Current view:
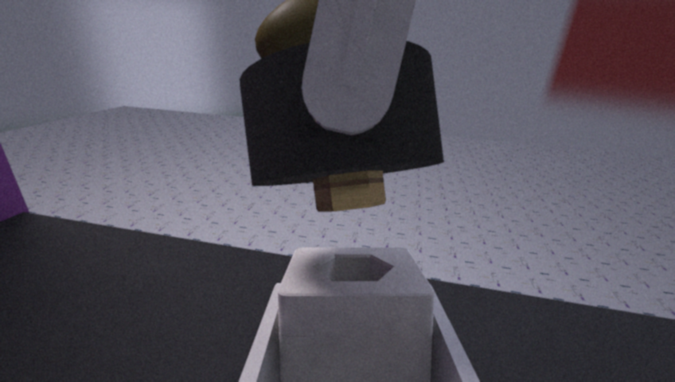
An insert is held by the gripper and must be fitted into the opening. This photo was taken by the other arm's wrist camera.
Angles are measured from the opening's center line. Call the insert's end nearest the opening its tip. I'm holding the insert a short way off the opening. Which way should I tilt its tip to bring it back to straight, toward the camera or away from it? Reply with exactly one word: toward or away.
away
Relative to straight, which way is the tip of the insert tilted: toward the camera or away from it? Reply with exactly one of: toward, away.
toward
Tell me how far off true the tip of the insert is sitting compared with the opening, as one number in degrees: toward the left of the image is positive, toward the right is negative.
-7°
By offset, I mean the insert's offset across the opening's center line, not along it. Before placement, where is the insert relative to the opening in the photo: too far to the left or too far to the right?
It's too far to the left.
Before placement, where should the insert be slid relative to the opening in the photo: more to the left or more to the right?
It should be slid more to the right.
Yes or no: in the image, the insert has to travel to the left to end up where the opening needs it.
No
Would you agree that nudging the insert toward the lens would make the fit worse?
No
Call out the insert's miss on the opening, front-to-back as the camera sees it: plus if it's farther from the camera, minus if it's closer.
+2 mm
